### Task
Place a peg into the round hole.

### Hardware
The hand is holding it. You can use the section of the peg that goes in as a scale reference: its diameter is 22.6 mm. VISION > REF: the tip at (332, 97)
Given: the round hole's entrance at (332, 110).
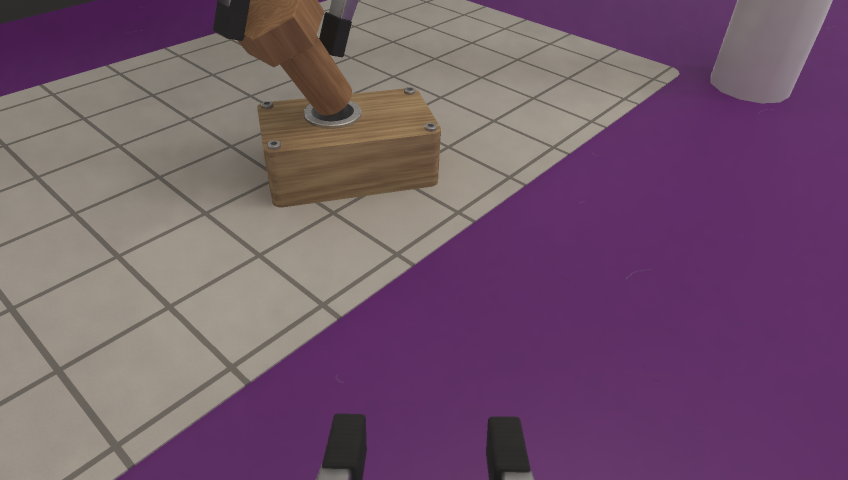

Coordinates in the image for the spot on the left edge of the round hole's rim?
(311, 111)
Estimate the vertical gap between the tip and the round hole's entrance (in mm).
8 mm
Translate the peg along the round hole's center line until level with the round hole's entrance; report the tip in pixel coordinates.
(333, 111)
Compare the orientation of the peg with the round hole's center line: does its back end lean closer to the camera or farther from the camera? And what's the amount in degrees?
Closer, 20°
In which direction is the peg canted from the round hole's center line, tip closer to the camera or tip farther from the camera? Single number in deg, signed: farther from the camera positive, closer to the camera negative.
20
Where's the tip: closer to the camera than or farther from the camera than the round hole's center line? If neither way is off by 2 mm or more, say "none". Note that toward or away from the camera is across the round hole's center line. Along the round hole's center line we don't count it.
none
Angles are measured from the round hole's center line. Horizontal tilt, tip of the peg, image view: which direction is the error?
Right
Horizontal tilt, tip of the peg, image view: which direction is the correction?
Left
